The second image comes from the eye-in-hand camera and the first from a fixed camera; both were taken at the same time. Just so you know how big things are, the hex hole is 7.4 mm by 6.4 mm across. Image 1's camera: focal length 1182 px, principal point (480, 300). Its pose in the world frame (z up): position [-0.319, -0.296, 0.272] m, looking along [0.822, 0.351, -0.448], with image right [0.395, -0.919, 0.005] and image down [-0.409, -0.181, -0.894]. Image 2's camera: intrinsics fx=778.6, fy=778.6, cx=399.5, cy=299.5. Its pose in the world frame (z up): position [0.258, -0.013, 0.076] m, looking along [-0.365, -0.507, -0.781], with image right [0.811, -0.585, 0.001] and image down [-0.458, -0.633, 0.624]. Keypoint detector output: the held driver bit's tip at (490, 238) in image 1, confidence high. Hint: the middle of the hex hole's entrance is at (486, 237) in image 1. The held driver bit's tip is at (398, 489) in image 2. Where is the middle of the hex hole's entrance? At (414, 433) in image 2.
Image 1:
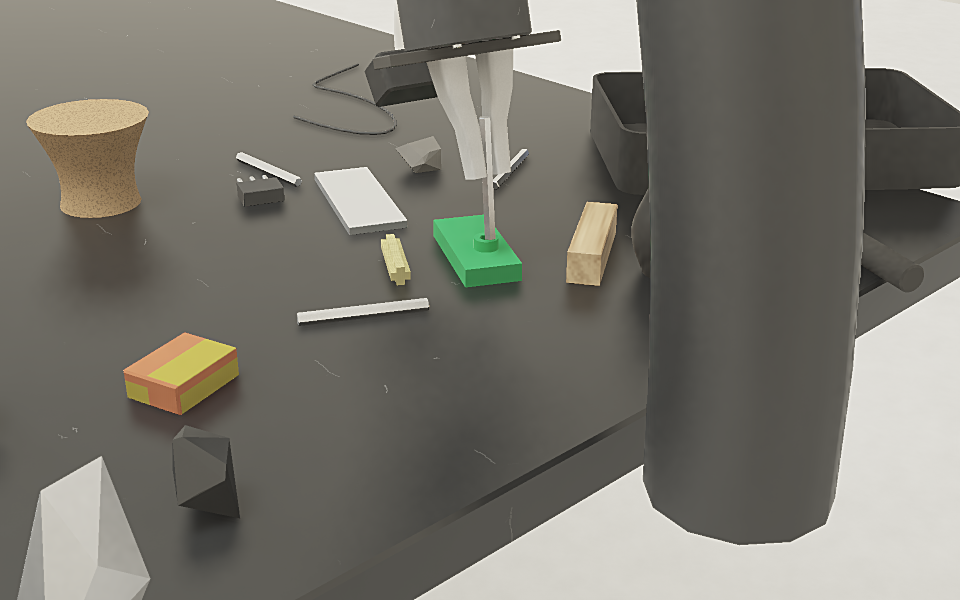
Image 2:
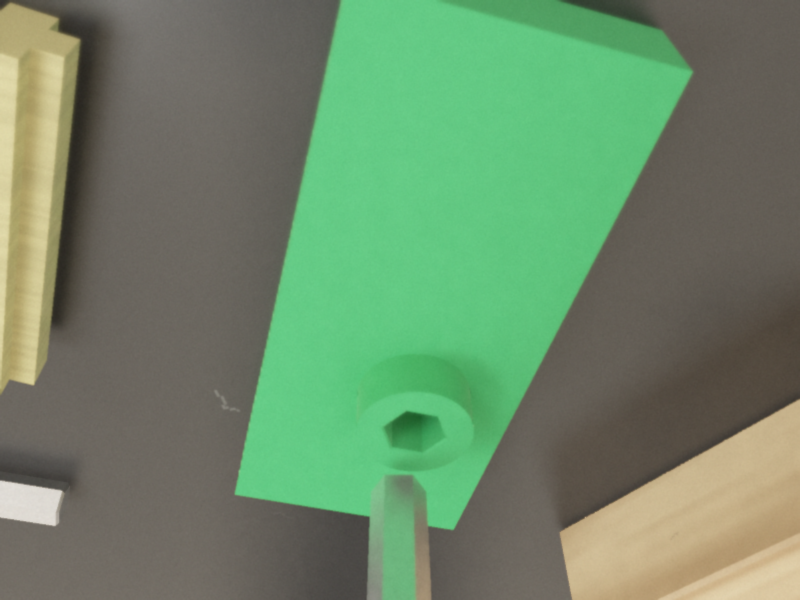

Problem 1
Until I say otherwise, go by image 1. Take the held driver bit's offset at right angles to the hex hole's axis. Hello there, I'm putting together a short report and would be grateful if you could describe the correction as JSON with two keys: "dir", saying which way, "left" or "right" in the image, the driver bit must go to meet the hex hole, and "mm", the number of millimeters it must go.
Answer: {"dir": "left", "mm": 2.2}
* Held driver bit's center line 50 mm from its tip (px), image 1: (485, 147)
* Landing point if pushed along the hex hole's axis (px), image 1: (490, 242)
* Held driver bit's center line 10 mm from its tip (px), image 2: (398, 559)
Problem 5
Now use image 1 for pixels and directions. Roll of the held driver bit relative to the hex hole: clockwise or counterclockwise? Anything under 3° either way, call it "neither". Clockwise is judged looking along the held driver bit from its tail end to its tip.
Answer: Counterclockwise
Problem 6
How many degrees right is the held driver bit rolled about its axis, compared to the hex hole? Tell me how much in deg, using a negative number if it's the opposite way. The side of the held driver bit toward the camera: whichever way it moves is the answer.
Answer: +15
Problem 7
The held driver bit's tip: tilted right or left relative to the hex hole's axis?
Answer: Right
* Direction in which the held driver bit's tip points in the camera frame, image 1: [0.05, 0.93, 0.36]
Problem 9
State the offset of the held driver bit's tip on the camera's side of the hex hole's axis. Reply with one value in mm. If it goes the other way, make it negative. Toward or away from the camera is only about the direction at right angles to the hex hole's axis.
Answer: +7.1
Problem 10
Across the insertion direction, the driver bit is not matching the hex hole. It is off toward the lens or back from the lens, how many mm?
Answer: Toward the lens, 7.1 mm.
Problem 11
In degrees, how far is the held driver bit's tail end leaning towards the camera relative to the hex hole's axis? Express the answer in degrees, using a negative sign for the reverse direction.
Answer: -5
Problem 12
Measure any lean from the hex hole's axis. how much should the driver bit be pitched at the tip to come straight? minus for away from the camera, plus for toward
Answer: -5°
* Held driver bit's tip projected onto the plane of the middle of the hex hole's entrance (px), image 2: (398, 473)
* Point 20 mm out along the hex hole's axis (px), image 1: (486, 202)
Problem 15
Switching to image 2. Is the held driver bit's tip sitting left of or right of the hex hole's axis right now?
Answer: Left
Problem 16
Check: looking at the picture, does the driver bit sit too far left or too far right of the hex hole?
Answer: Too far left
